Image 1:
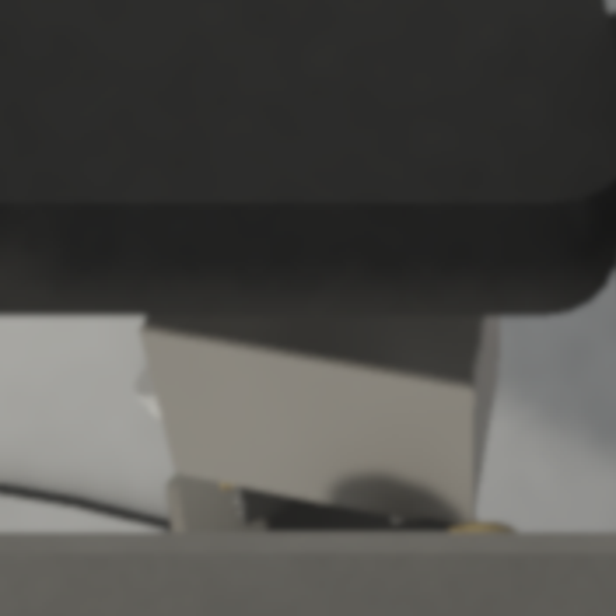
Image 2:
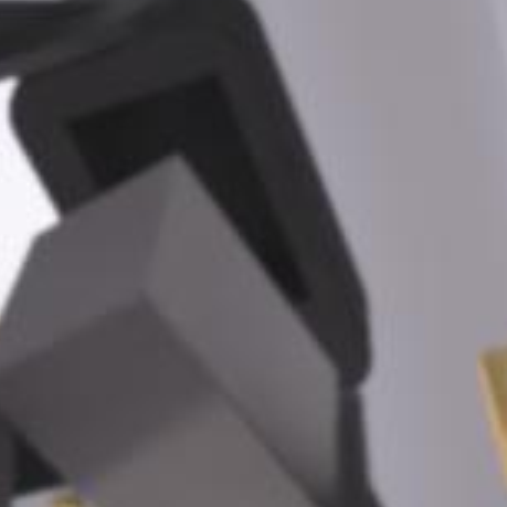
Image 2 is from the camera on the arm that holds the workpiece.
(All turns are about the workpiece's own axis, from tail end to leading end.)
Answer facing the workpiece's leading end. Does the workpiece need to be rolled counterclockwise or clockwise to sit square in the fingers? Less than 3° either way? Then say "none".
counterclockwise

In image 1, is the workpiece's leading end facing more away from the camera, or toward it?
toward

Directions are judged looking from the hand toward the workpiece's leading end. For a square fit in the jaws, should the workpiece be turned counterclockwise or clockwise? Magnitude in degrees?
32° clockwise

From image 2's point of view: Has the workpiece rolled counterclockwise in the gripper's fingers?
yes
